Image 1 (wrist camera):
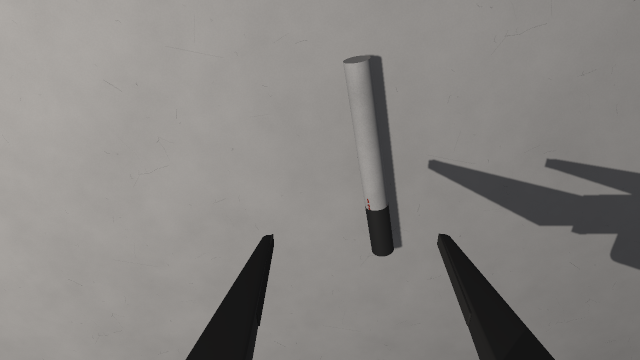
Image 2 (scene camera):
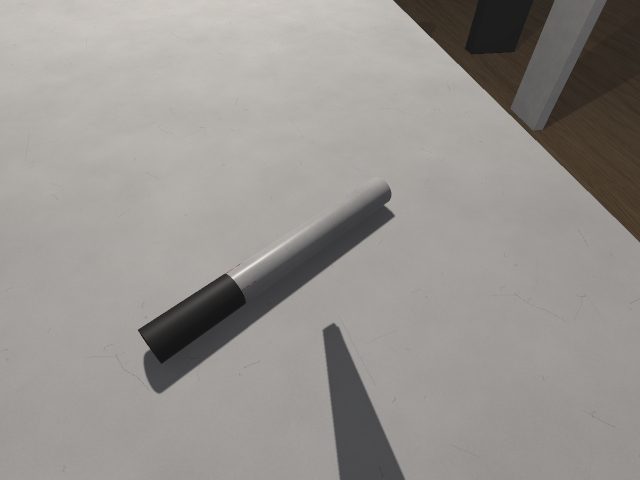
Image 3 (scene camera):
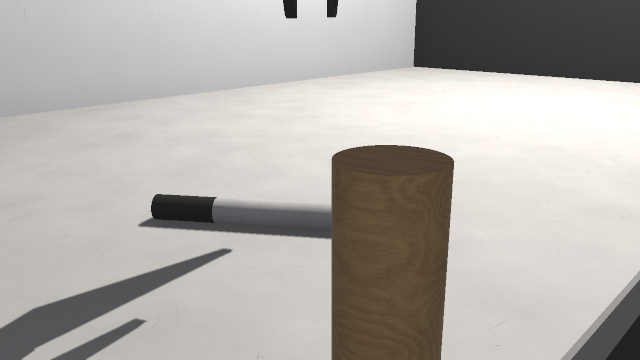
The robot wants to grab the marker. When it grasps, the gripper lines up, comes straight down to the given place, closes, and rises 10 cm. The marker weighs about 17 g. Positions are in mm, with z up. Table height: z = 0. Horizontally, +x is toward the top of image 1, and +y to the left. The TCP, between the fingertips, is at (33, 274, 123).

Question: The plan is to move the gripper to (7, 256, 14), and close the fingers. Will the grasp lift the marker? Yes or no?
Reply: No

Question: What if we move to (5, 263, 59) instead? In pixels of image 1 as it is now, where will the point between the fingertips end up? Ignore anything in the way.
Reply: (366, 208)

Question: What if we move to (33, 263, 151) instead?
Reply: (393, 290)
